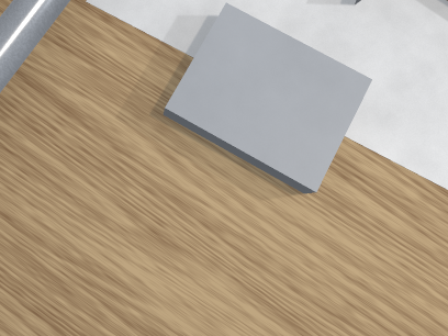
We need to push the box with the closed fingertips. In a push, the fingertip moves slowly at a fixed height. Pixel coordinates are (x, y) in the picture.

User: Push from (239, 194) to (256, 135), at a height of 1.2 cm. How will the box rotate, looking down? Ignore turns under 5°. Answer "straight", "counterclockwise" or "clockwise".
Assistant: straight
